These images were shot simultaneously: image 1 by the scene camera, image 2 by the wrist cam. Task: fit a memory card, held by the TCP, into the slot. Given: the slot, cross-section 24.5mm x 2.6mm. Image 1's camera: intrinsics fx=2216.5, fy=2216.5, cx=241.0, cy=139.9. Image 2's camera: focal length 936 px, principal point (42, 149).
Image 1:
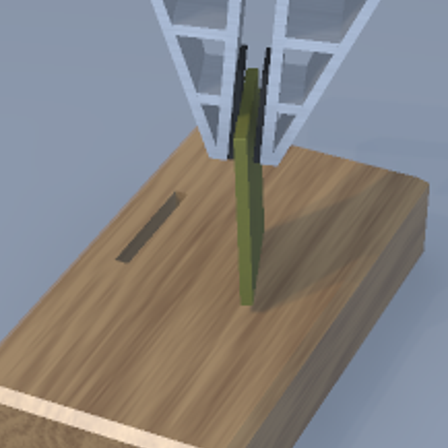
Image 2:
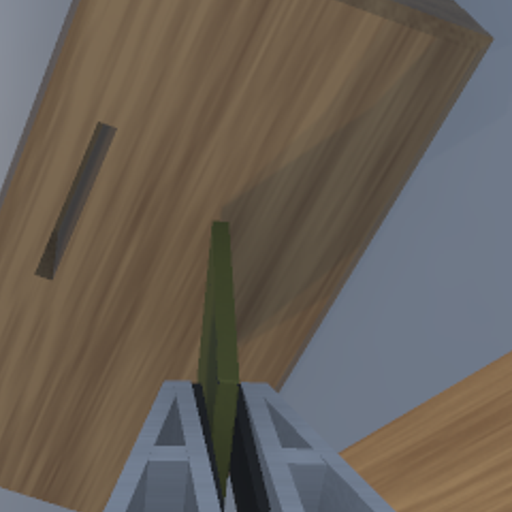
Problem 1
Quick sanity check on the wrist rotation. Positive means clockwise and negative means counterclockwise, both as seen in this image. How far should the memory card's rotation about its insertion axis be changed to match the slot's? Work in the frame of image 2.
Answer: 19°
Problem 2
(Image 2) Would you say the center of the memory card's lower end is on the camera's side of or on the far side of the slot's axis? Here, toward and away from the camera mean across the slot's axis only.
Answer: far side
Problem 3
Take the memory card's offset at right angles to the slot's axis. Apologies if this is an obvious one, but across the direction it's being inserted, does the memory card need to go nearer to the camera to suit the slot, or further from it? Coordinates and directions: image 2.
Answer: nearer
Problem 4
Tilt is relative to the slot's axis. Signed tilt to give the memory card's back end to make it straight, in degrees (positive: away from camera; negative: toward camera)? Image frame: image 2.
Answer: +2°
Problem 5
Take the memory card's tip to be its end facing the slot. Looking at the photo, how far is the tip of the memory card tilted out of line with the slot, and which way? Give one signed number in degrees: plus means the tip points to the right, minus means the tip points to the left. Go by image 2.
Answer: 4°
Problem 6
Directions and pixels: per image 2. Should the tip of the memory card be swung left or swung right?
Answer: It should be swung left.
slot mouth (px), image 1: (152, 226)
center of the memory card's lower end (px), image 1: (252, 266)
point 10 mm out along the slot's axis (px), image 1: (152, 178)
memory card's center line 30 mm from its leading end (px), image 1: (246, 113)
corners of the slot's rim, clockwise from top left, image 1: (175, 190), (188, 194), (128, 263), (114, 259)
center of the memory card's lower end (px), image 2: (212, 299)
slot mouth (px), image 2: (74, 204)
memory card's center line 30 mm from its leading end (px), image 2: (217, 461)
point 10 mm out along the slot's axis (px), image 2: (70, 245)
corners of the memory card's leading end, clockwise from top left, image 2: (212, 220), (228, 221), (212, 373), (197, 371)
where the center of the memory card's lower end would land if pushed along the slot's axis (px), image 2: (211, 291)
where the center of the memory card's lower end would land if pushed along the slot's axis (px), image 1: (252, 275)
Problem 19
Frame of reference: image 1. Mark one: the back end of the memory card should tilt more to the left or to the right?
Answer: right
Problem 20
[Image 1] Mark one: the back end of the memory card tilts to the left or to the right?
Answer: left
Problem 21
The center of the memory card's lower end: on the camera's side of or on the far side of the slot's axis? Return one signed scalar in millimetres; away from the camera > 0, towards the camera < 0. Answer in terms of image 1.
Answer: -14
